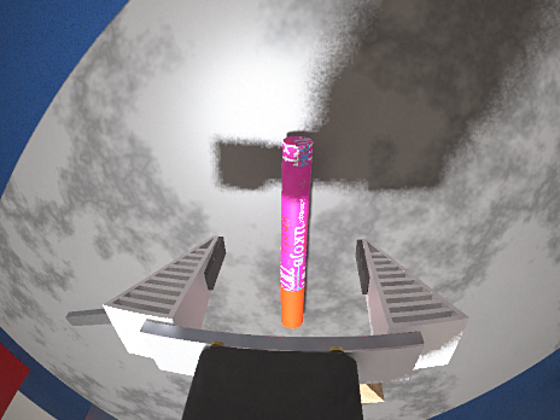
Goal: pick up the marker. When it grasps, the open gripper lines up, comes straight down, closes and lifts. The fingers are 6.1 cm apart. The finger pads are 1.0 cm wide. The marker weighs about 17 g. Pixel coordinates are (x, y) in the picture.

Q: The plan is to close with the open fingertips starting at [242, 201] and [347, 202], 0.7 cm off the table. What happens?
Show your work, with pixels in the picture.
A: Way in: clear.
The fingers overlap it by 0.9 cm from their tips.
Width at the pads: 1.5 cm
Once gripped, the pads press on it head-on.
Weight: about 17 g
Center of mass: [293, 248], 3.3 cm horizontally from the middle of where it's gripped
The pads can hold that.
Answer: It's held firmly, and lifts cleanly.
